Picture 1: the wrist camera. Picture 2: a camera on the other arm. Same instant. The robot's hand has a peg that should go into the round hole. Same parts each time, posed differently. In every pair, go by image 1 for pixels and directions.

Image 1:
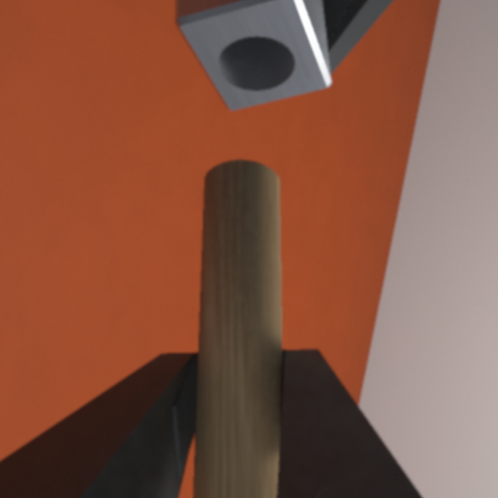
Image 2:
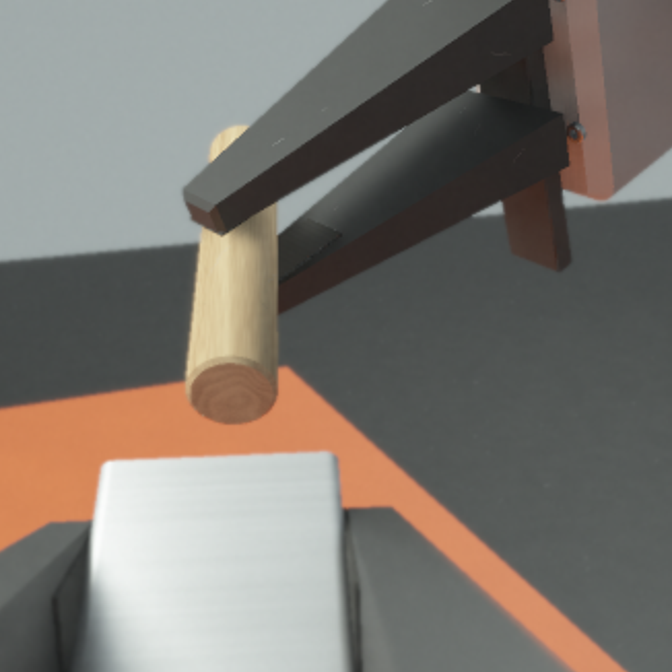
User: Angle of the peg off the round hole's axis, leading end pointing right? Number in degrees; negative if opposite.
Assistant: 3
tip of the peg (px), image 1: (242, 178)
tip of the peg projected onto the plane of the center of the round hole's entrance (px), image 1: (237, 66)
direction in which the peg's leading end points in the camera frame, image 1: [-0.04, -0.92, 0.39]
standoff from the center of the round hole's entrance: 30 mm

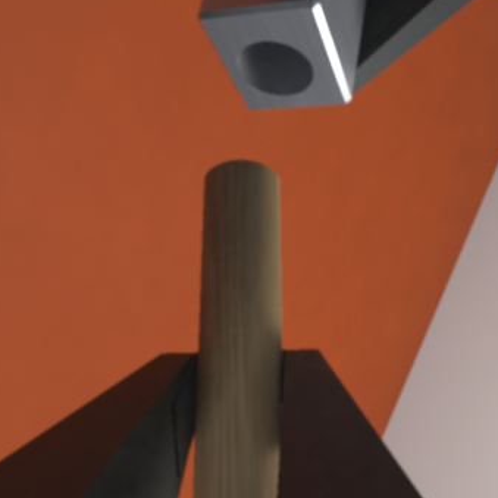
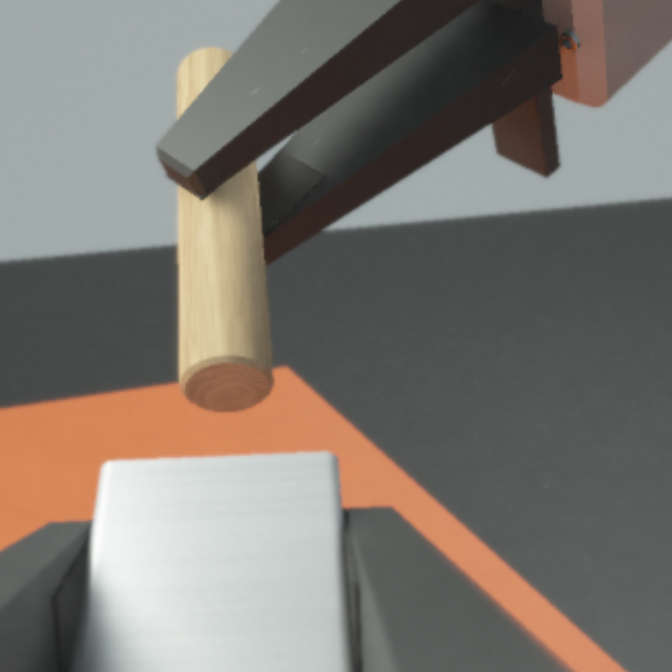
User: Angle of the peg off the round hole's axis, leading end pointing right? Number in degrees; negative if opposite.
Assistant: -10
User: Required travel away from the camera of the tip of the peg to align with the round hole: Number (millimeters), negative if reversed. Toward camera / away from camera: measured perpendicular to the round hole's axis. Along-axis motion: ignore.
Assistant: 0
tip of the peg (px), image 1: (242, 178)
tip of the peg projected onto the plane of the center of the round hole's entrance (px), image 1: (265, 68)
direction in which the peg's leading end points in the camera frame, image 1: [-0.04, -0.92, 0.39]
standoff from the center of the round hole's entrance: 30 mm

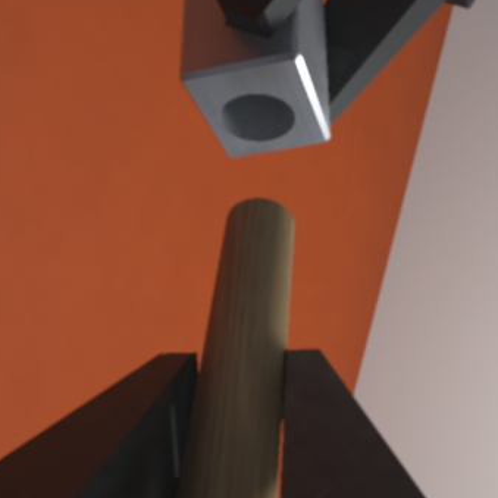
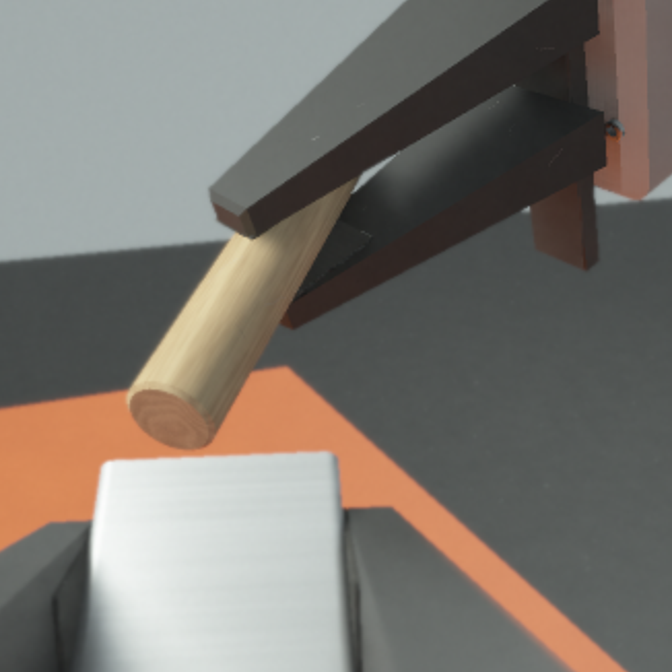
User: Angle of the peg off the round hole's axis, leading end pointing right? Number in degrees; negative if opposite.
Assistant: 5
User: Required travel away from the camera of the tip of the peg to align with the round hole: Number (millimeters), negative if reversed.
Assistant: -9
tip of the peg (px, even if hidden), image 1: (260, 222)
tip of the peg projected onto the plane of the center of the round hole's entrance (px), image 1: (260, 142)
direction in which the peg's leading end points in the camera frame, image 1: [0.02, -0.71, 0.71]
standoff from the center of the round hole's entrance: 23 mm
